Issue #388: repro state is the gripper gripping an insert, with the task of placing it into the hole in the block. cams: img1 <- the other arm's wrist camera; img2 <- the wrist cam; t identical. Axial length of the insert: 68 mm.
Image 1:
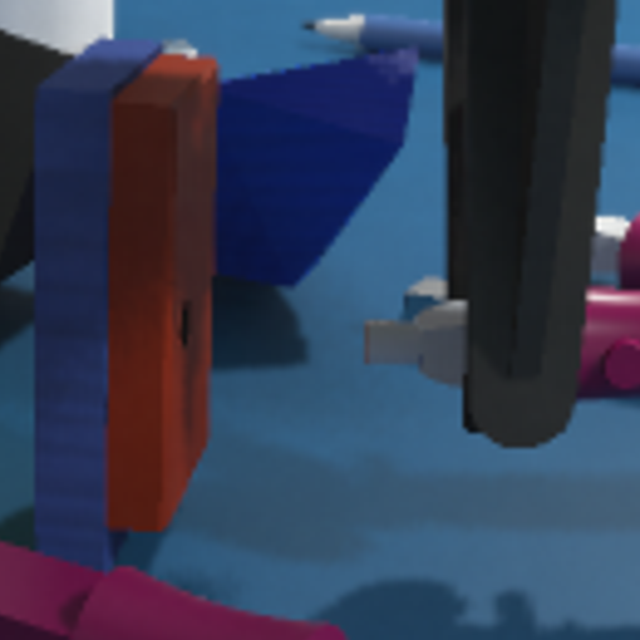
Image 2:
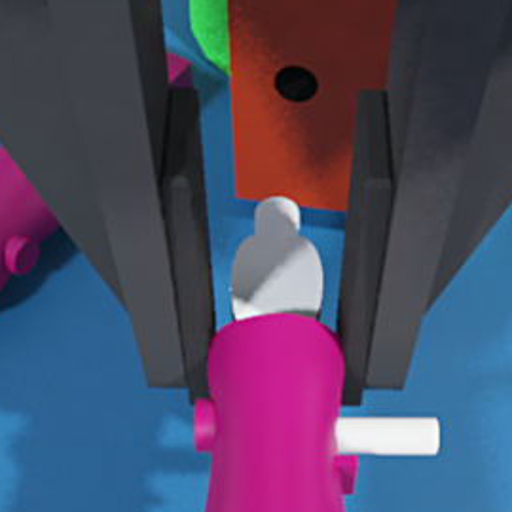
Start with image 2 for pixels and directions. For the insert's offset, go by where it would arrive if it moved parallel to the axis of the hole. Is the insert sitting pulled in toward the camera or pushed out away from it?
Pushed out away from the camera, 0.7 mm.

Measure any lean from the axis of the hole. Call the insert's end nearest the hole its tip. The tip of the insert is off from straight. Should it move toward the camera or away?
toward

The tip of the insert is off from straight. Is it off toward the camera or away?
away

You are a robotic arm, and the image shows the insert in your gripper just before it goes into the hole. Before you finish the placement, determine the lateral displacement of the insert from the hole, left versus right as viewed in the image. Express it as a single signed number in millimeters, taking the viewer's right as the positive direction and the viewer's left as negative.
+1.0 mm

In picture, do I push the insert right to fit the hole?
No

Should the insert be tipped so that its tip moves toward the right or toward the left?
Its tip should move toward the right.

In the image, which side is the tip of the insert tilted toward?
Left
